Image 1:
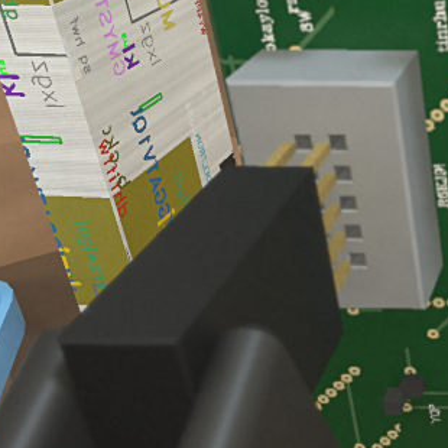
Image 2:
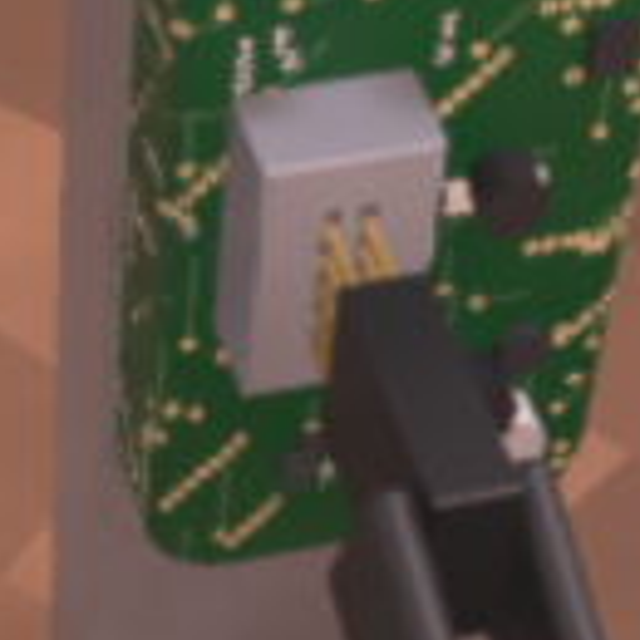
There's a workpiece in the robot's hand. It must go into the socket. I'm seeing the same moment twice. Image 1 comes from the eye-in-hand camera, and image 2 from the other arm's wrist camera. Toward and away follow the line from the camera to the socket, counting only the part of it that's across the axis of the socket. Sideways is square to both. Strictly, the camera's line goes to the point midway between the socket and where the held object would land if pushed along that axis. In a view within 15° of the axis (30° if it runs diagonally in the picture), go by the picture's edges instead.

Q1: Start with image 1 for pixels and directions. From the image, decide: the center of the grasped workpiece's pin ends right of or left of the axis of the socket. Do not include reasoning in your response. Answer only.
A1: left
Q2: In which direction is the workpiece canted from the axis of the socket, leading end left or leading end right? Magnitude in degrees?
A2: 0 deg
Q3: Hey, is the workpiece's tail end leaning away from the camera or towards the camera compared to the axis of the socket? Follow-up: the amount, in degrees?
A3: 0 deg
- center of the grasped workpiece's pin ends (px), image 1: [319, 207]
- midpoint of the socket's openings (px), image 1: [330, 203]
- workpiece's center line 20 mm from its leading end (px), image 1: [239, 322]
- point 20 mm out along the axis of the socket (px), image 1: [255, 315]
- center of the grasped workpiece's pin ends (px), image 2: [340, 284]
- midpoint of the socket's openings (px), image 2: [343, 274]
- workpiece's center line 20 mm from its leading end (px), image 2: [411, 445]
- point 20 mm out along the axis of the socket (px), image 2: [414, 435]
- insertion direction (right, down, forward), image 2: [-0.30, -0.81, 0.50]
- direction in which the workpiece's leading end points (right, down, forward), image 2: [-0.30, -0.81, 0.50]
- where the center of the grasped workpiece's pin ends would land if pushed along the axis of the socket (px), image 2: [335, 274]
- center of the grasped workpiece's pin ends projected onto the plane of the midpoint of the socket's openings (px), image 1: [323, 201]
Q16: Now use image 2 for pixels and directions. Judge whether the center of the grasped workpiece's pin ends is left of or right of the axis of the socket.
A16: left
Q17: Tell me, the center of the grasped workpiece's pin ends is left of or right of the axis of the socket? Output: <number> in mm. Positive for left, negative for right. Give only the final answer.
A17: 0.6
